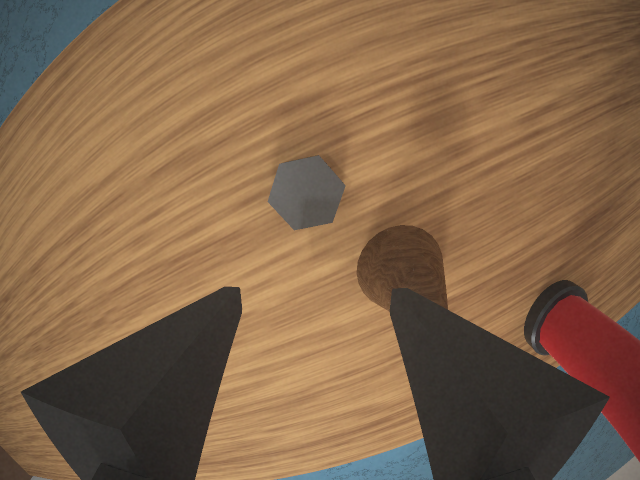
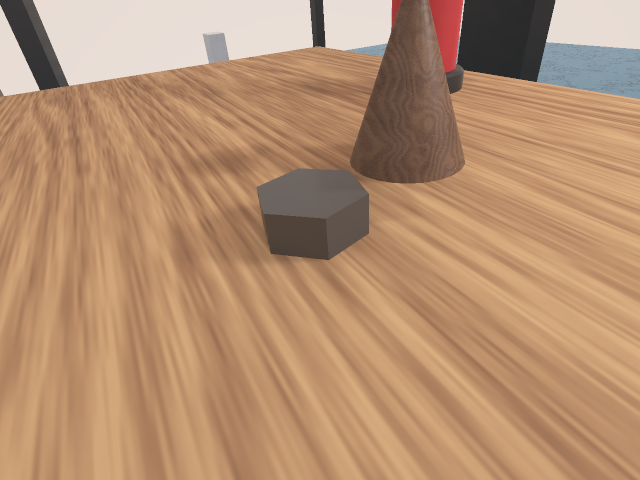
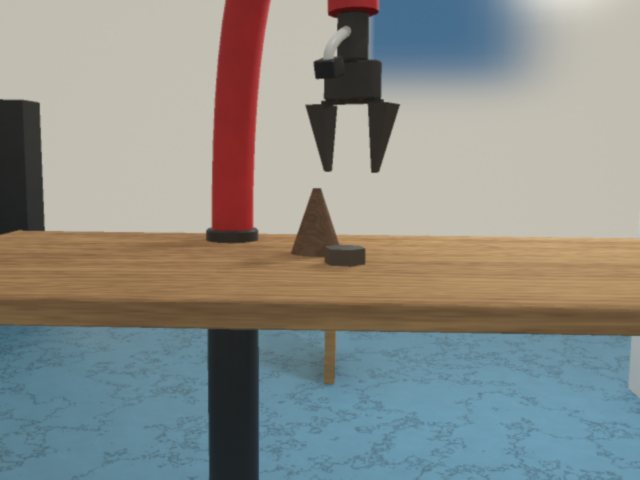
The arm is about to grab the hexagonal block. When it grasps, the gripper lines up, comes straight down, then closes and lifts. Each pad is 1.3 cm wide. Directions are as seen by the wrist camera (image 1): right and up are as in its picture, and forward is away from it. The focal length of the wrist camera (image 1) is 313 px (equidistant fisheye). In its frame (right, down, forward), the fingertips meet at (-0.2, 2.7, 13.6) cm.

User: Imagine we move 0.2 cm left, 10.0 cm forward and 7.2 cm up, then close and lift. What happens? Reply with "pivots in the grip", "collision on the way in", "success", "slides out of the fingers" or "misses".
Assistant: success

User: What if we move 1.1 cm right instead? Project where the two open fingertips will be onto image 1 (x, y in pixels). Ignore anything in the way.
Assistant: (264, 299) and (413, 299)

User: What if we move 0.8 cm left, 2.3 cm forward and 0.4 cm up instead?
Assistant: (237, 282) and (366, 283)

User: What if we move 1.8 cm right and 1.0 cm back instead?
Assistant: (278, 304) and (437, 303)

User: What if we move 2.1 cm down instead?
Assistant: (243, 344) and (388, 345)

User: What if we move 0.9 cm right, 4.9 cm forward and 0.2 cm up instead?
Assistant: (275, 280) and (386, 281)

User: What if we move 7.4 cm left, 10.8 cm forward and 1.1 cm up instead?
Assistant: (187, 259) and (266, 260)

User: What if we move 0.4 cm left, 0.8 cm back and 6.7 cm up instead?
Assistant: (229, 146) and (384, 147)

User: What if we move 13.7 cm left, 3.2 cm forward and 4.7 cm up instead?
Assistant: (70, 209) and (145, 206)
